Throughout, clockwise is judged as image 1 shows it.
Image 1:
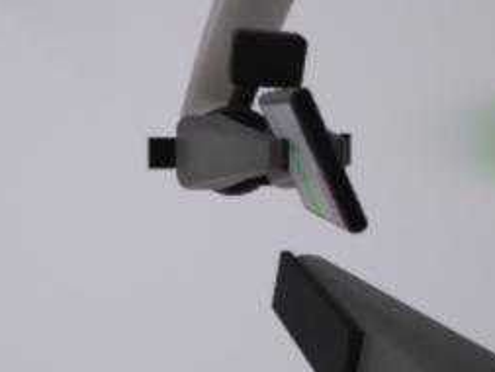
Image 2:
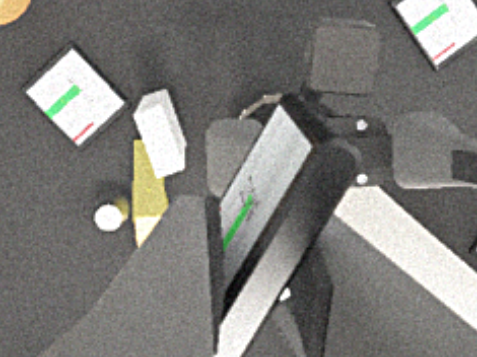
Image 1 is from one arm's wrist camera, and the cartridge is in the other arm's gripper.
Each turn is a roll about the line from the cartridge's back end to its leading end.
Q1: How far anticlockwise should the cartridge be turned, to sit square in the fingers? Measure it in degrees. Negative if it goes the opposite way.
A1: -24

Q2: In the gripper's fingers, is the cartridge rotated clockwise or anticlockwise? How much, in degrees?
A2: 24° anticlockwise
